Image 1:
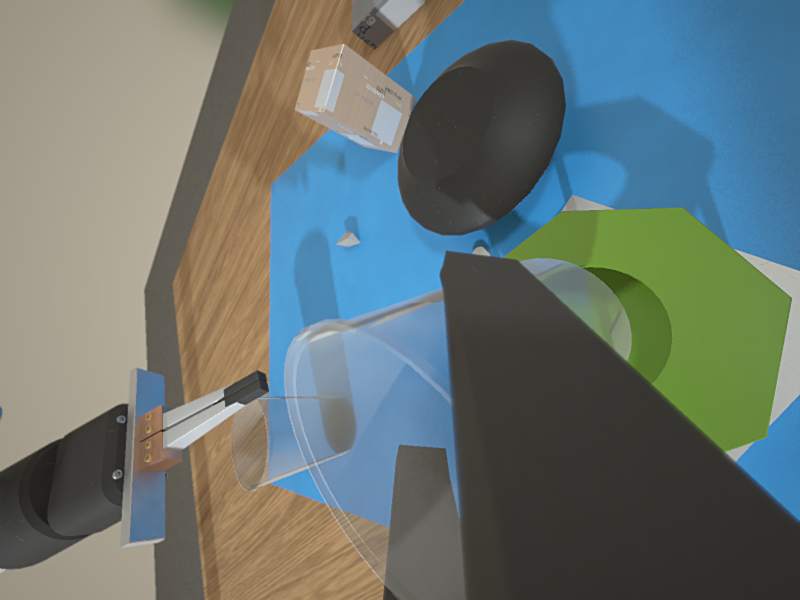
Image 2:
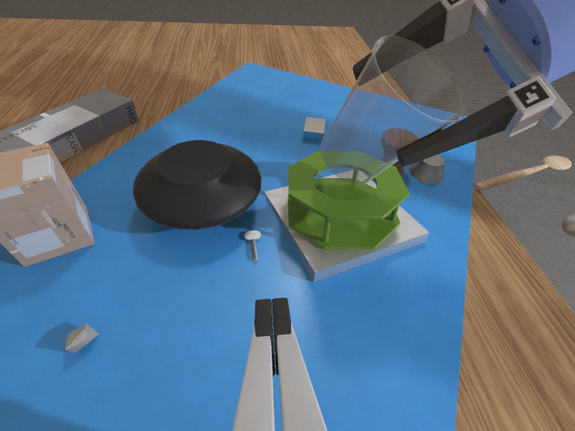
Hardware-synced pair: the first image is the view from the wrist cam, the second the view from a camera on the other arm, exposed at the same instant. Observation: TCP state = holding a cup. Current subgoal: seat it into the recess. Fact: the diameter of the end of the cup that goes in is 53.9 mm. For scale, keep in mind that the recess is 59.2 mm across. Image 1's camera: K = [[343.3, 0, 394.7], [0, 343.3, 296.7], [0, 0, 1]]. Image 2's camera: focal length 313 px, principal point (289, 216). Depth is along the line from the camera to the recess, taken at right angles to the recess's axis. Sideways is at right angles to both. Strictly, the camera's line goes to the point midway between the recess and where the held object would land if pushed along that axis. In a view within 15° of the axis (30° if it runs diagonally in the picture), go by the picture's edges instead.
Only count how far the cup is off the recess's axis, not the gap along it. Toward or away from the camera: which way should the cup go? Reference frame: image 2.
Away from the camera
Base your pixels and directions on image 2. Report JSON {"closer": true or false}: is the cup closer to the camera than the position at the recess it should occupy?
{"closer": true}
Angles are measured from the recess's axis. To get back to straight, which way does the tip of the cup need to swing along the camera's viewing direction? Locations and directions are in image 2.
Toward the camera
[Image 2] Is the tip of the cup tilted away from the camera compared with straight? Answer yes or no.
yes
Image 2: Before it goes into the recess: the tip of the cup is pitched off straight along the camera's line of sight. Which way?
Away from the lens
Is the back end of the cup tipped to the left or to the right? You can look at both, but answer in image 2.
right
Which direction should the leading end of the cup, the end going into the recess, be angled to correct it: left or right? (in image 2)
right
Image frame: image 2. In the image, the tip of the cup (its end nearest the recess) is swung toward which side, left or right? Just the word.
left
